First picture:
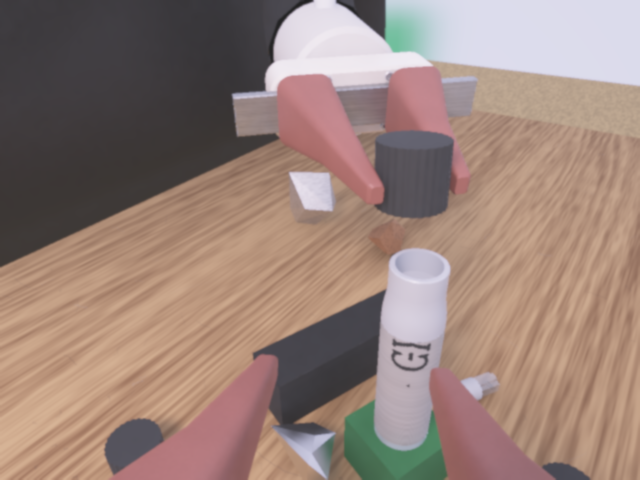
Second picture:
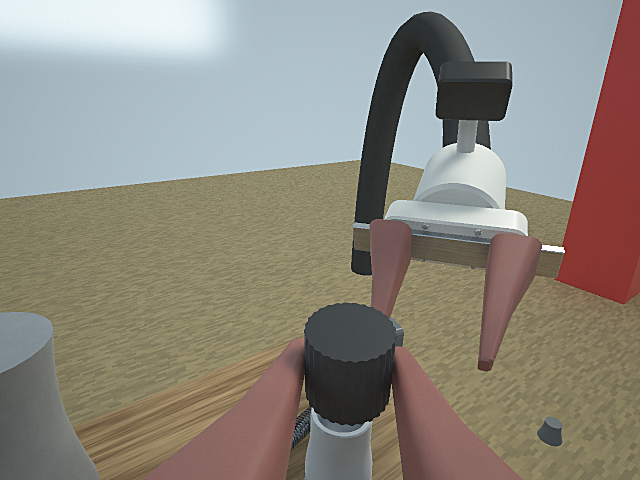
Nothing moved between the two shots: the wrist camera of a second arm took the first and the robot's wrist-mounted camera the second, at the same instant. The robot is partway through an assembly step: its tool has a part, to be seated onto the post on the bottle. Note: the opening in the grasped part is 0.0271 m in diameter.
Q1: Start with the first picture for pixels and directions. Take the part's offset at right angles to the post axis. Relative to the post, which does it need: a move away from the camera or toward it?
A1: toward

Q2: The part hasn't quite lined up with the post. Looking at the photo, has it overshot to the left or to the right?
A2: It has overshot to the left.

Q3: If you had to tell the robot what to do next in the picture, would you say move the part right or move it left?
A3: I'd say move it right.

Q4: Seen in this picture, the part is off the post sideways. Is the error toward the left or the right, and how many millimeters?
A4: Toward the left, 6.6 mm

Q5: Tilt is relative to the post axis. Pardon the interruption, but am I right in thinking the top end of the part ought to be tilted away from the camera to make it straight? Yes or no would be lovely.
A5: No

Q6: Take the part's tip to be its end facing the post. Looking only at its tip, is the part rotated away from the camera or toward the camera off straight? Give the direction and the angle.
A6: Toward the camera, 6.1°

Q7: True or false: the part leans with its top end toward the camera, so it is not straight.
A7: False

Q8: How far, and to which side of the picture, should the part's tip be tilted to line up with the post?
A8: 1.9° to the left
